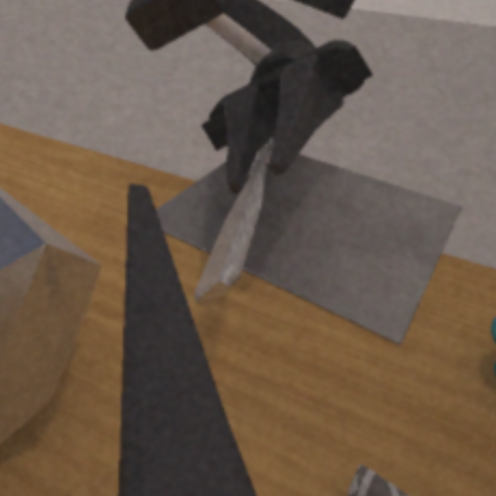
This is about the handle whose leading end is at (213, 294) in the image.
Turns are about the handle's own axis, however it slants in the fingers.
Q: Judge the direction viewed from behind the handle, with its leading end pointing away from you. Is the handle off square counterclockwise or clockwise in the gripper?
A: clockwise
